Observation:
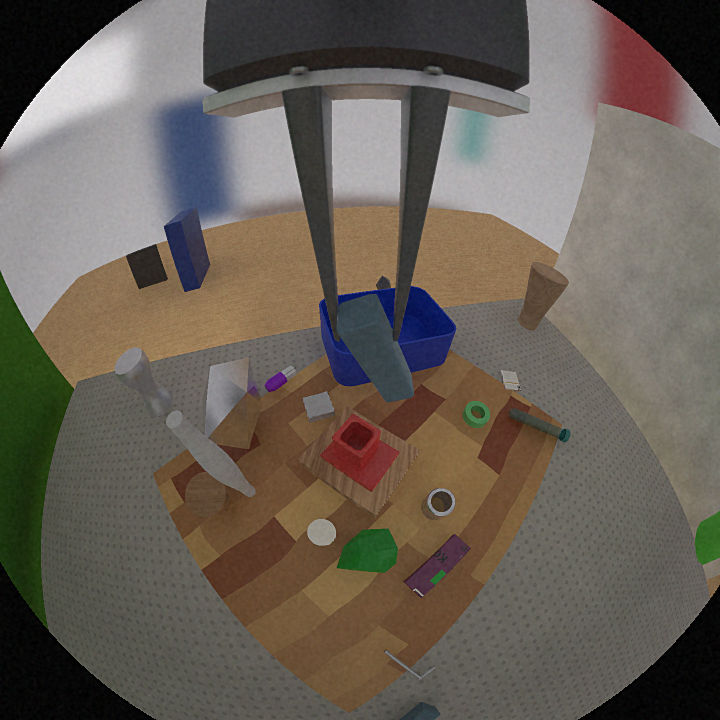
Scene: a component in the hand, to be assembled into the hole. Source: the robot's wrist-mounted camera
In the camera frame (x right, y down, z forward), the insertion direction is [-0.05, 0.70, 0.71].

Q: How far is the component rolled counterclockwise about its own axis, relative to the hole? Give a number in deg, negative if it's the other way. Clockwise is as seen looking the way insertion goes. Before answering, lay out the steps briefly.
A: Across its lower end, its midline runs from x=384, y=390 to x=411, y=384
Matched to the hole, that would run from x=386, y=382 to x=410, y=392
So it's rolled about 35° counterclockwise
Answer: 35

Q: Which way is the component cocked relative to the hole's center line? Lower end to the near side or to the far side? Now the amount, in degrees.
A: Far side, 12 deg

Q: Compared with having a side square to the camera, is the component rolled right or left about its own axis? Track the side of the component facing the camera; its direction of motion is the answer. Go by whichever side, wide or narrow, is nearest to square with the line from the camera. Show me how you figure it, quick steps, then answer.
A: Across its lower end, its midline runs from x=384, y=390 to x=411, y=384
Square to the camera, that would run from x=386, y=393 to x=410, y=380
So it's rolled about 19° left
Answer: Left

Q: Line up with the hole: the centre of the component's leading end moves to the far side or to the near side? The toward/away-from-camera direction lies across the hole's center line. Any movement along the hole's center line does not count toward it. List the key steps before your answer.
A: Lower end at x=398, y=387, hole at x=356, y=434
Gap along the axis ≈ 73.4 mm
Pushed straight in, it lands at x=385, y=443
Its miss has a component of 4.8 px to the near side
Scale that way ≈ 1.1 px/mm
Offset = 4.8 / 1.1 = 4.4 mm
Answer: Far side

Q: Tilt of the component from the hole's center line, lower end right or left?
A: Right

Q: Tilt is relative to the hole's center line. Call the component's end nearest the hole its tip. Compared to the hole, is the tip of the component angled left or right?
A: Right.
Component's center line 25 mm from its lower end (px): x=385, y=364
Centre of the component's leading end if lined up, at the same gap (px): x=358, y=376
